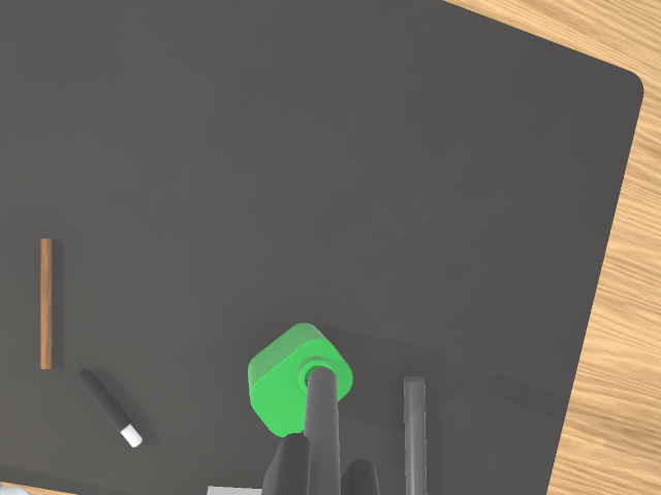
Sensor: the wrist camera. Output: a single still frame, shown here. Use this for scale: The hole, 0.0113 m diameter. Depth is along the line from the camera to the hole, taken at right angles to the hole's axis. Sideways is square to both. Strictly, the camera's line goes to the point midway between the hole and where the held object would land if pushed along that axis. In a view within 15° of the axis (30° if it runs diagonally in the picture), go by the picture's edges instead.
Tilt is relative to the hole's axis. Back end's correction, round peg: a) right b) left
a

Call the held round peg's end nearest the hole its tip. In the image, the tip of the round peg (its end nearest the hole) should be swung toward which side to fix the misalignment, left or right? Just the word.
left

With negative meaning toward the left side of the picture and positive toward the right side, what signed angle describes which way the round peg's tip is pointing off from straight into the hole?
+14°

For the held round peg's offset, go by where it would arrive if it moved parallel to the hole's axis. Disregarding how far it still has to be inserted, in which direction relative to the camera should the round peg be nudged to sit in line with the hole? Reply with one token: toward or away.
away

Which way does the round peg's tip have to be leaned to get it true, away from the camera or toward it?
Away

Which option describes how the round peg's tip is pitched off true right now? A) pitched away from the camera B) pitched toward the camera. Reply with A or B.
B
